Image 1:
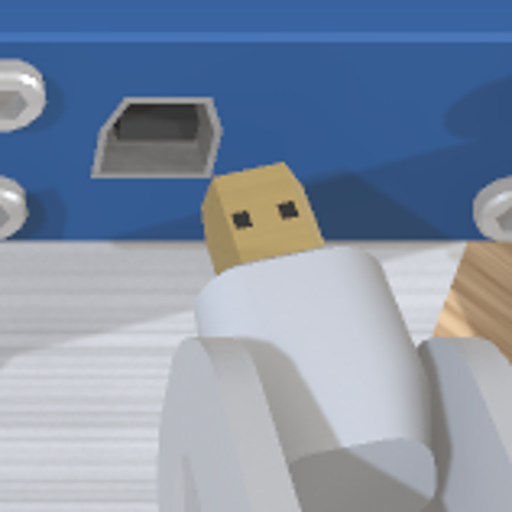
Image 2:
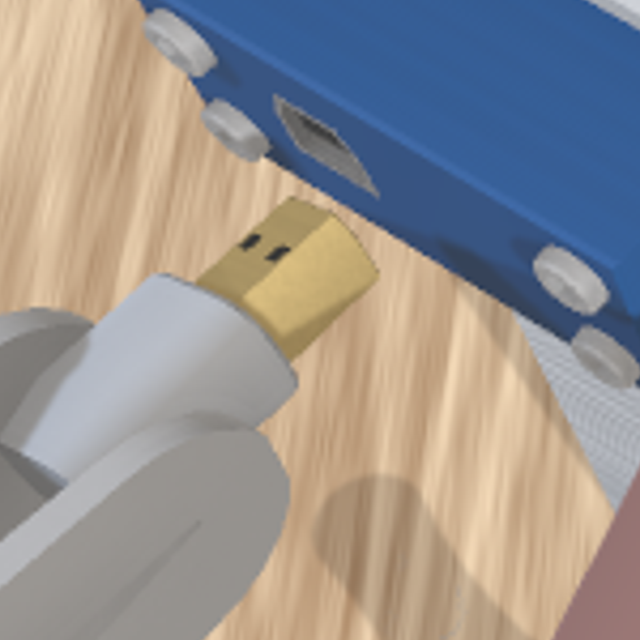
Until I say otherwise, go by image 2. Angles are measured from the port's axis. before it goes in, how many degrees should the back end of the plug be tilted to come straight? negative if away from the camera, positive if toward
-6°
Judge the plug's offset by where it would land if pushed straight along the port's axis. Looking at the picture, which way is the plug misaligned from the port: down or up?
Down
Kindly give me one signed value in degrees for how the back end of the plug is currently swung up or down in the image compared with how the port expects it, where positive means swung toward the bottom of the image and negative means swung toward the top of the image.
-2°
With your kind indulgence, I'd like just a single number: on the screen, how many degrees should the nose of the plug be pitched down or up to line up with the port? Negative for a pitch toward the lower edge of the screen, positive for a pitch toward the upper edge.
+2°
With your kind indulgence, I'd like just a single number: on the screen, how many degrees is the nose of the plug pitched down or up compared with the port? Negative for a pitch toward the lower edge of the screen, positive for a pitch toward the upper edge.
-2°
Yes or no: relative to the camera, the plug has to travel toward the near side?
No
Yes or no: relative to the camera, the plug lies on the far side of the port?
No
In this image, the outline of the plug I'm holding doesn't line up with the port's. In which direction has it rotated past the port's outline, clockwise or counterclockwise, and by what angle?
Counterclockwise, 14°.
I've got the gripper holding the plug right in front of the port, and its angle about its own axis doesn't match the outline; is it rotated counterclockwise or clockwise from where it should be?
It's rotated 14° counterclockwise from where it should be.
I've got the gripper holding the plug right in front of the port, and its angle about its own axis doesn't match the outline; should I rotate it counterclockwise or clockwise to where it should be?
Rotate it 14° clockwise.
